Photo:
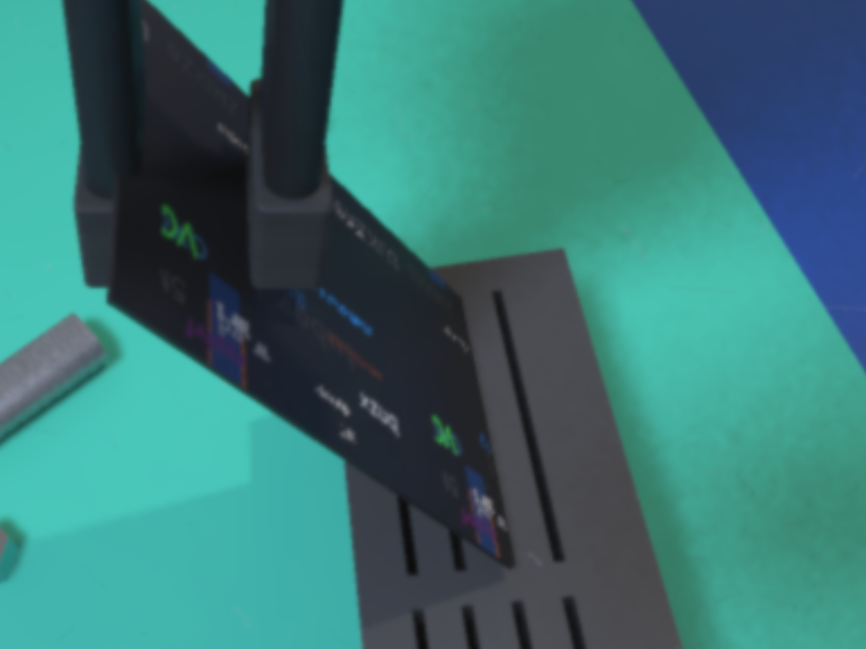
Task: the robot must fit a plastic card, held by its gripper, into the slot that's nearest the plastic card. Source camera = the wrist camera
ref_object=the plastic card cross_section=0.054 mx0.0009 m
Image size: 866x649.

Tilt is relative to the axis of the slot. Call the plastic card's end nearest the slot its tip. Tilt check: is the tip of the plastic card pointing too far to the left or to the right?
right
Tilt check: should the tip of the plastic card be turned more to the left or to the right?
left
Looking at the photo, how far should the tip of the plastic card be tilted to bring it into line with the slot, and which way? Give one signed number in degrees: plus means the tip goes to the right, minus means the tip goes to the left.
-28°
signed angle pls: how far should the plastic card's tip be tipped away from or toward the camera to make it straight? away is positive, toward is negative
-5°
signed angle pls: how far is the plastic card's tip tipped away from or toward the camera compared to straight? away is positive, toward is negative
+5°
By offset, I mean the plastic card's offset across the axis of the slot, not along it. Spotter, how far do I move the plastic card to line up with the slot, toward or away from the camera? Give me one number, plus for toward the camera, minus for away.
-1.9 mm
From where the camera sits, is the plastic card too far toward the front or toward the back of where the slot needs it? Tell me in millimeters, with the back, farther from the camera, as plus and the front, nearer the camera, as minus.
-1.9 mm
